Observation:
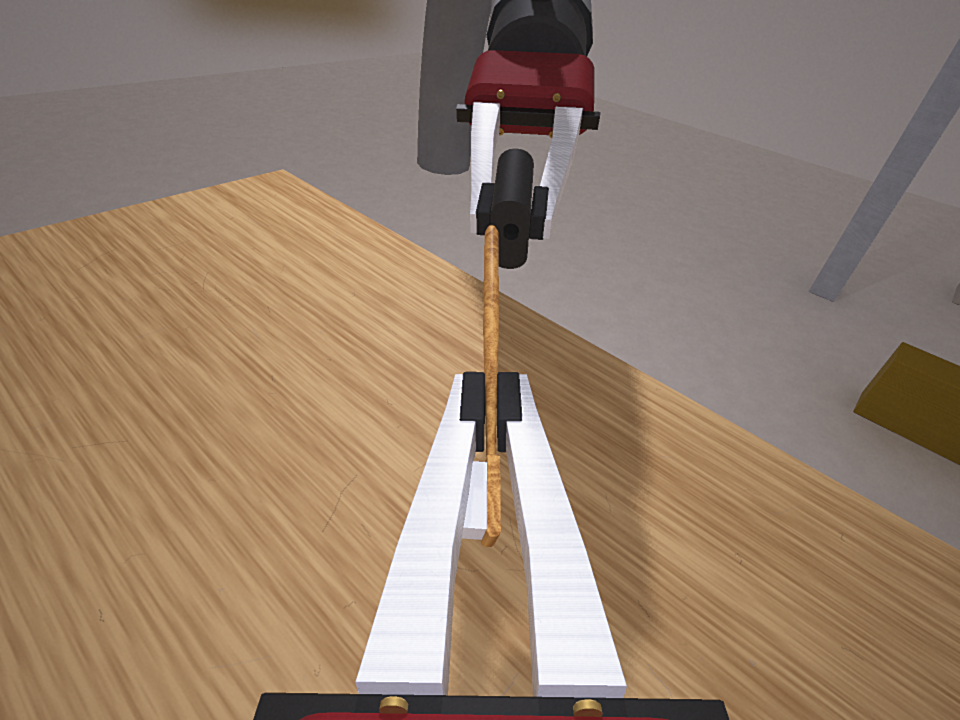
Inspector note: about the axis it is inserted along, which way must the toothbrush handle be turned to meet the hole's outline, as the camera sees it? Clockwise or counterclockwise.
counterclockwise

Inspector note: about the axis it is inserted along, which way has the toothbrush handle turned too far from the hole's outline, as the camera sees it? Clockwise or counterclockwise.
clockwise

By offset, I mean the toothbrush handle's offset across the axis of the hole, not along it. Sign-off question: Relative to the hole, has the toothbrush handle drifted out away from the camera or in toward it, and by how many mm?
In toward the camera, 8.4 mm

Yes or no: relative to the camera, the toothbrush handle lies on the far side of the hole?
No

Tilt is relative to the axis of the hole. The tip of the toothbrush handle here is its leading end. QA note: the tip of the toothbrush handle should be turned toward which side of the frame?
Right

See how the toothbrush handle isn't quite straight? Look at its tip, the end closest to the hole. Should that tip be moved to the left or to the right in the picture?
Right

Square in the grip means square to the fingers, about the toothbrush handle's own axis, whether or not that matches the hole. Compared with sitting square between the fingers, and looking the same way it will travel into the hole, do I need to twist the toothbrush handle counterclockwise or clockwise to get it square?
counterclockwise

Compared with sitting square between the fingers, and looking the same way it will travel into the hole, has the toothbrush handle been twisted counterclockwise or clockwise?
clockwise

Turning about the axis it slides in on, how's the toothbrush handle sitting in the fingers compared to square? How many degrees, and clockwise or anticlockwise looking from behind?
10 degrees clockwise

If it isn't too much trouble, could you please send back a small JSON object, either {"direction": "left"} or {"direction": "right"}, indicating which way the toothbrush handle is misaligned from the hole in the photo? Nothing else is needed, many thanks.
{"direction": "left"}

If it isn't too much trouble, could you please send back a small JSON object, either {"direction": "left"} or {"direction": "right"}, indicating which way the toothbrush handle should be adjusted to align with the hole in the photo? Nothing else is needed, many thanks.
{"direction": "right"}

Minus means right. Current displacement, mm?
9.3 mm

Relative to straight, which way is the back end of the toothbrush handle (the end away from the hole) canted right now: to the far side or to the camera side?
Camera side
